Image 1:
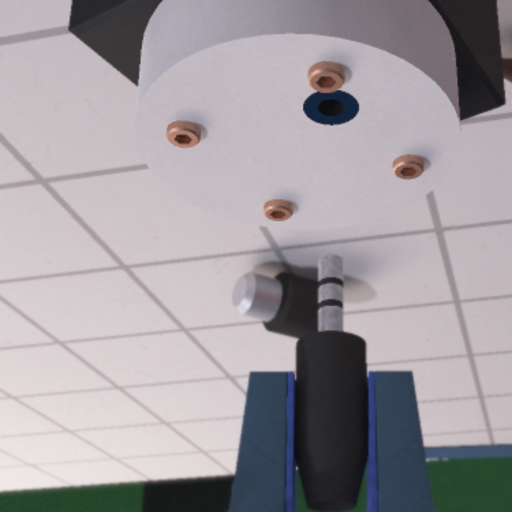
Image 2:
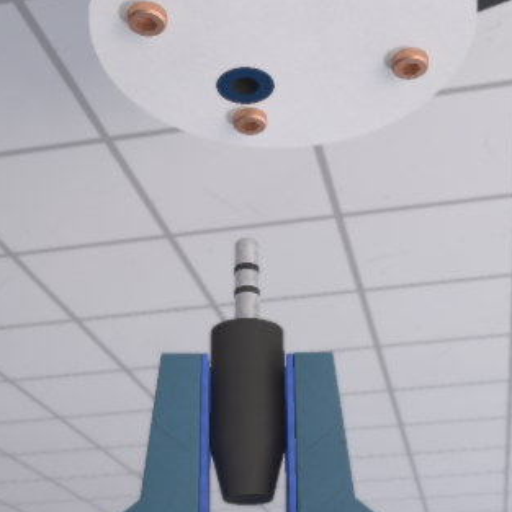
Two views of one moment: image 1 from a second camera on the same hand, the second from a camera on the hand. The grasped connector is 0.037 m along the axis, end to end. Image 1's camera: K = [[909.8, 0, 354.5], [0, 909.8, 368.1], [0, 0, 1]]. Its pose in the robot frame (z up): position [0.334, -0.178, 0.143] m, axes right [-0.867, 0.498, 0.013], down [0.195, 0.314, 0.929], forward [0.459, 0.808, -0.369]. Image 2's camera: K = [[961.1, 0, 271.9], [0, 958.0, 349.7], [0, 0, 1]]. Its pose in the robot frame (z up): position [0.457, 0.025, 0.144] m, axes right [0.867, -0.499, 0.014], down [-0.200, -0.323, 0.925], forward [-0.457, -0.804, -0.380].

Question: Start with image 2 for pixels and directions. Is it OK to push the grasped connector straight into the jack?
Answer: Yes. It's lined up and straight, so push it straight in.

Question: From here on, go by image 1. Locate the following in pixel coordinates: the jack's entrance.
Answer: (331, 107)

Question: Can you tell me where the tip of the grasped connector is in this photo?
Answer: (330, 257)

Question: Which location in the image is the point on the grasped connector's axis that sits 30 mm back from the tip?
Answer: (331, 454)

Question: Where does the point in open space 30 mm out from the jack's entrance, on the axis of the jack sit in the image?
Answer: (331, 277)

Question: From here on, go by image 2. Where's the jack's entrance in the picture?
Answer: (245, 85)

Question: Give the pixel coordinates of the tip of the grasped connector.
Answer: (246, 241)

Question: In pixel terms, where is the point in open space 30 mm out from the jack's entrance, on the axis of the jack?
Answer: (245, 261)

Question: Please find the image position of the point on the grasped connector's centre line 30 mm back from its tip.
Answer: (247, 446)

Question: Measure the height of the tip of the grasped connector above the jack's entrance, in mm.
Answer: 26.7 mm

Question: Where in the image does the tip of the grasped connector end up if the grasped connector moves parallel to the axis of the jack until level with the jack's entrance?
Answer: (246, 86)

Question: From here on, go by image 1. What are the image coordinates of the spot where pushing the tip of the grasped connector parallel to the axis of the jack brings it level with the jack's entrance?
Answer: (330, 106)
